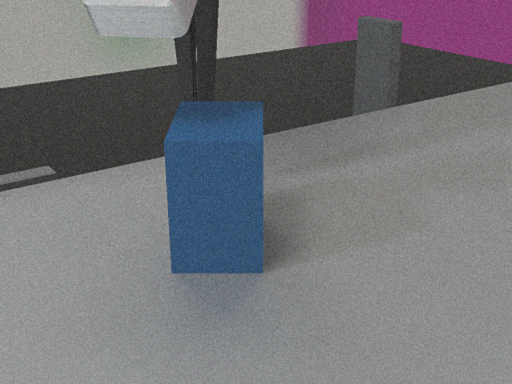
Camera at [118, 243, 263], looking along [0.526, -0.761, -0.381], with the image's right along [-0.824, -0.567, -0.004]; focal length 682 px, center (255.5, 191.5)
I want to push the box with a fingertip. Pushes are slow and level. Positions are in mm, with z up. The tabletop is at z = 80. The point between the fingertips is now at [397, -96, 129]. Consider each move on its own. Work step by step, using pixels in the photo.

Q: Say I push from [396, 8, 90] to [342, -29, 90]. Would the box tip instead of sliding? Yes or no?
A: Center of mass: [219, 182]
Path: [89, 237] to [203, 237]
The push is 10 mm up, and the edge of the base is 27 mm past the center of mass.
Tipping takes table friction over about 2.7, and most tables have less.
Answer: No

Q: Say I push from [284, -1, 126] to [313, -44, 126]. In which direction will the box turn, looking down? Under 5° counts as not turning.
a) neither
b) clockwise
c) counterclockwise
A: Center of mass: [219, 182]
Path: [260, 222] to [260, 182]
Looking along the push, its line passes 24 mm right of the center of mass.
Pushing on the right turns it counterclockwise.
Answer: c

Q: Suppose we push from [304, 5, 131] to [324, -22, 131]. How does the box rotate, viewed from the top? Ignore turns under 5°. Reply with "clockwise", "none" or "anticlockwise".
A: Center of mass: [219, 182]
Path: [219, 206] to [220, 181]
Looking along the push, its line passes 1 mm right of the center of mass.
That leaves almost no lever to turn it.
Answer: none

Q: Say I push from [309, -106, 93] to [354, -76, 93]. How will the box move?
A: Center of mass: [219, 182]
Path: [320, 201] to [235, 201]
Looking along the push, its line passes 31 mm right of the center of mass.
Pushing on the right turns it counterclockwise.
Answer: It slides, and turns counterclockwise by about 30° (seen from above).
